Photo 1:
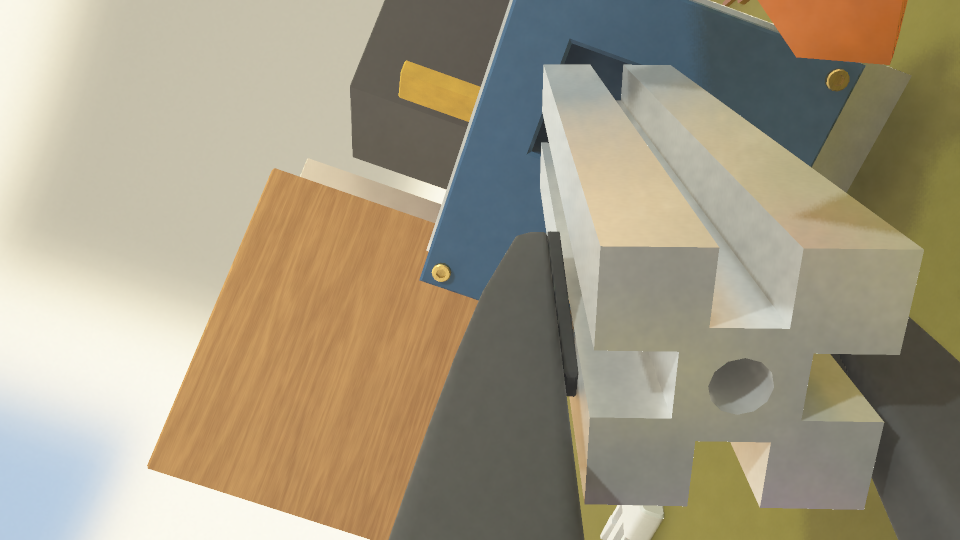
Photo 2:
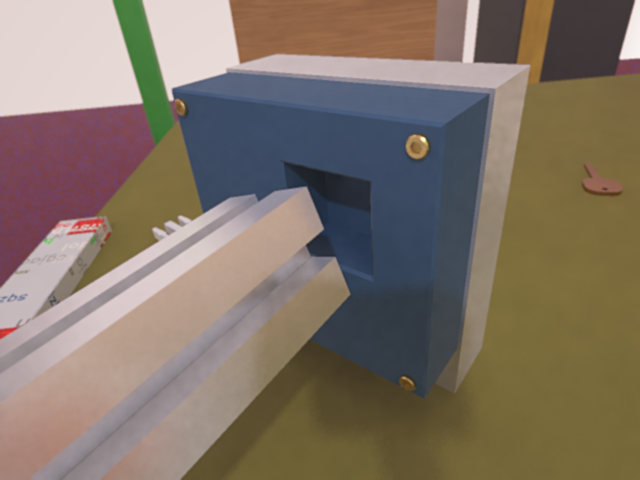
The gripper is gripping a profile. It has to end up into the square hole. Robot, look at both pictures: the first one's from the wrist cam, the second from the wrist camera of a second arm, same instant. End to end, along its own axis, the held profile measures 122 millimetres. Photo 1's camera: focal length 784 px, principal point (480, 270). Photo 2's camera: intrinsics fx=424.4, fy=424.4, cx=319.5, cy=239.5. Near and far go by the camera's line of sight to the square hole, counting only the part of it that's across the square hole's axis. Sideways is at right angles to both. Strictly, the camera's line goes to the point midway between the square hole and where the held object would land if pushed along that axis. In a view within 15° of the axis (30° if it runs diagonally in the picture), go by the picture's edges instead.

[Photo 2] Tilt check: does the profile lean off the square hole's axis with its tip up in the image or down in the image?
up

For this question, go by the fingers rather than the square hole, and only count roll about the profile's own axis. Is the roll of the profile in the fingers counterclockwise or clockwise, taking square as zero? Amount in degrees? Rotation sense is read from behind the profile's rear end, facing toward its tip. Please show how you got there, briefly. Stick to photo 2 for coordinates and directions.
Across its tip, its midline runs from (264, 192) to (308, 290)
Square in the fingers, that would run from (264, 192) to (308, 290)
So it's rolled about 0°
=> 0°

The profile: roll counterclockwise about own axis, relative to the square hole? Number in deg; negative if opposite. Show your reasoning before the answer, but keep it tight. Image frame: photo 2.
Across its tip, its midline runs from (264, 192) to (308, 290)
Matched to the square hole, that would run from (278, 193) to (295, 286)
So it's rolled about 19° counterclockwise
=> 19

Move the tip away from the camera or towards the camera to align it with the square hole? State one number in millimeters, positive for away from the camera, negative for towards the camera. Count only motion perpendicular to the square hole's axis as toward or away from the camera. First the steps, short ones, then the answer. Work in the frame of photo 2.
Photo 2: tip at (287, 243), square hole at (325, 220)
Photo 1: tip at (603, 127), square hole at (604, 118)
Let g be the gap along the axis, d the offset away from photo 2's camera, and s the offset downward in photo 2
s ≈ -0.9 mm
In photo 2 it looks 11.8 mm out along the axis: 0.74 g + 0.67 d = 11.8
In photo 1 it looks 1.8 mm out along the axis: 0.22 g + 0.97 d - 0.05 s = 1.8
Solving: g = 18.0 mm, d = -2.3 mm
=> 2.3

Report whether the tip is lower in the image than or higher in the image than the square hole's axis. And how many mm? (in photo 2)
higher, 0.9 mm

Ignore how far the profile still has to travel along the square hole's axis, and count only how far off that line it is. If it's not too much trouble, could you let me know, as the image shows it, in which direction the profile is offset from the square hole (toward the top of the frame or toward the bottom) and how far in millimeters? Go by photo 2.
Toward the top of the frame, 0.9 mm
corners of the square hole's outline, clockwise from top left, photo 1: (572, 43), (681, 83), (635, 189), (531, 152)
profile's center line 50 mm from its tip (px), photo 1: (633, 185)
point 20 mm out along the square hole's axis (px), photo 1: (610, 136)
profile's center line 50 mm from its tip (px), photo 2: (120, 378)
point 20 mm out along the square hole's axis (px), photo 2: (280, 253)
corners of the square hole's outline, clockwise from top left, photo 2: (281, 163), (368, 183), (370, 278), (292, 248)
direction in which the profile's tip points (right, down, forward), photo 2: [0.59, -0.51, 0.63]
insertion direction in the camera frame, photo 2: [0.61, -0.46, 0.64]
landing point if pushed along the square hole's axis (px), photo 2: (328, 215)
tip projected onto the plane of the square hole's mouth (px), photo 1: (598, 112)

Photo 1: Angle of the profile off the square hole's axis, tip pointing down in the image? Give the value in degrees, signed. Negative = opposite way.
1

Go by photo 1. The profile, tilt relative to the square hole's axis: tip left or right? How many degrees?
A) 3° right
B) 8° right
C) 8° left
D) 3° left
D

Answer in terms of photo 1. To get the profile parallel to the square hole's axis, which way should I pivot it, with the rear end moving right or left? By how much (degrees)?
left, 3°
